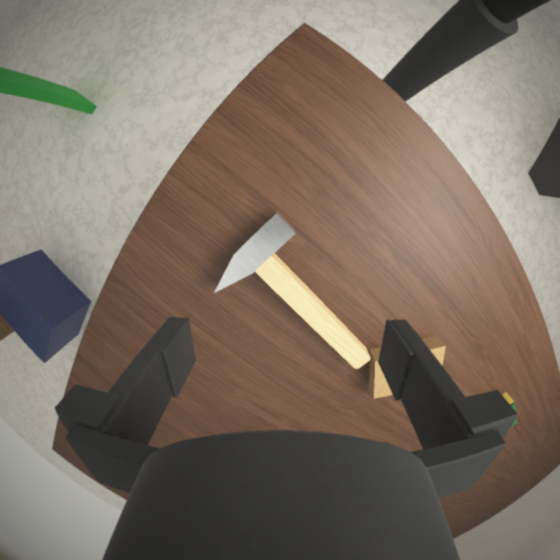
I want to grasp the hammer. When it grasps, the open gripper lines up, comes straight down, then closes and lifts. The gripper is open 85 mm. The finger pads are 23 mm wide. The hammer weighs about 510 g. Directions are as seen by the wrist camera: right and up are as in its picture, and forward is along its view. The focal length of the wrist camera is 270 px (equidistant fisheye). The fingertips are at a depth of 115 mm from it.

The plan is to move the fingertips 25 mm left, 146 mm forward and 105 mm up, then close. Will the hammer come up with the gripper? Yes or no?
No
